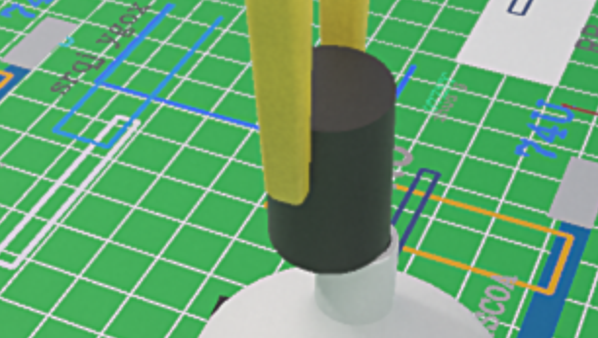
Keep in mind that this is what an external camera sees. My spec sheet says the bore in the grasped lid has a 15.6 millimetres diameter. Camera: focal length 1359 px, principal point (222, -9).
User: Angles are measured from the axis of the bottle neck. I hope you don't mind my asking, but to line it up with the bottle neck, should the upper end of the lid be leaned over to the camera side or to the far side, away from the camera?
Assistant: Far side
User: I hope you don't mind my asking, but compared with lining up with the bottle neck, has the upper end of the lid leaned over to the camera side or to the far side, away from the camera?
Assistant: Camera side
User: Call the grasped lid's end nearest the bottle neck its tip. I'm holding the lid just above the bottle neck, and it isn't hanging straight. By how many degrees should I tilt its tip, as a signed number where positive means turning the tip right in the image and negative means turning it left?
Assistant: -2°
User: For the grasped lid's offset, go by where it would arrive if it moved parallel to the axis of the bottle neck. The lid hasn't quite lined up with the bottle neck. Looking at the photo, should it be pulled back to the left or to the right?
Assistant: It should be pulled back to the right.
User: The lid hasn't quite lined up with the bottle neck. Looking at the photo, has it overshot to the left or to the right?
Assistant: It has overshot to the left.
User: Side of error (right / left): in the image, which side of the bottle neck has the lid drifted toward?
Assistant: Left
